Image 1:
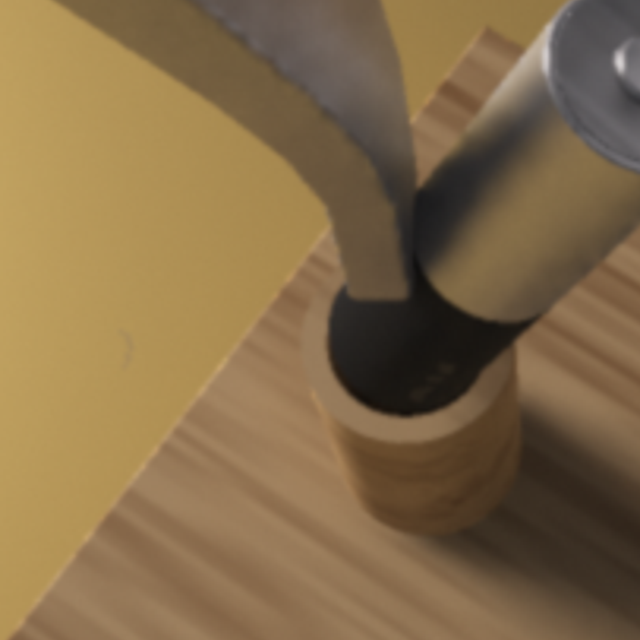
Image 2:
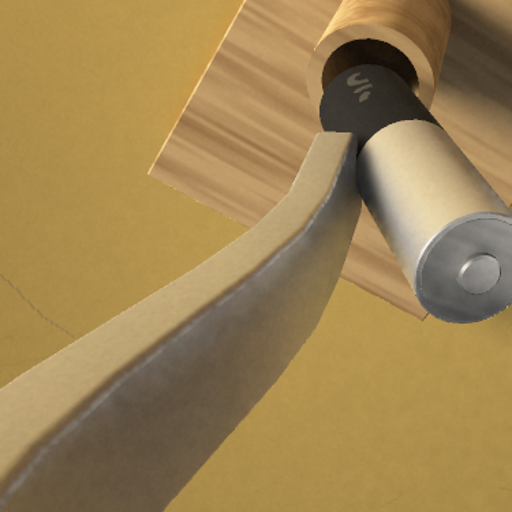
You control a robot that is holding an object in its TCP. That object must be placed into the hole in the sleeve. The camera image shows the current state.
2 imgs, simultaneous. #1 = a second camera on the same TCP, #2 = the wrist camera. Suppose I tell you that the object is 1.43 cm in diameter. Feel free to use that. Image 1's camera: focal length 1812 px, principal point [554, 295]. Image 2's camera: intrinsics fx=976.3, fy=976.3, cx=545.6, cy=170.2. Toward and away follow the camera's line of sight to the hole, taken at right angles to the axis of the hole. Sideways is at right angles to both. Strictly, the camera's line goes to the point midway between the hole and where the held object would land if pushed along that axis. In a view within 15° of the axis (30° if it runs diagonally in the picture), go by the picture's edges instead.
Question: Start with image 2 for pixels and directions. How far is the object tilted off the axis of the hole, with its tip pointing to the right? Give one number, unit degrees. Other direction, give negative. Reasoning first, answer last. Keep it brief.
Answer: Tip at [365, 108]
50 mm back along its center line: [476, 270]
If it were straight, that would be at [291, 296]
The difference has a component of 162.8 px to the right
At about 9.2 px/mm, that's 162.8 / 9.2 = 17.7 mm
Its tail end leans asin(17.7 / 50) = 21° that way, so its tip points to the left
Answer: -21
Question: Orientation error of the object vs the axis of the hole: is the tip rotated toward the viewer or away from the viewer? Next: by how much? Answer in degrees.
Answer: 11° away
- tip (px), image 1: [403, 336]
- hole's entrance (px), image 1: [408, 339]
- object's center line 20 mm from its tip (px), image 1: [483, 250]
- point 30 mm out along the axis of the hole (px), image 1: [379, 200]
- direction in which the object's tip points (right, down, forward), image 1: [-0.39, 0.36, 0.84]
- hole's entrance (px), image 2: [370, 84]
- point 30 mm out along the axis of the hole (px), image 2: [334, 173]
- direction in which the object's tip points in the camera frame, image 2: [-0.40, -0.41, 0.82]
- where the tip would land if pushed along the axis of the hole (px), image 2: [371, 94]
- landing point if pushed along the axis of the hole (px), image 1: [407, 356]
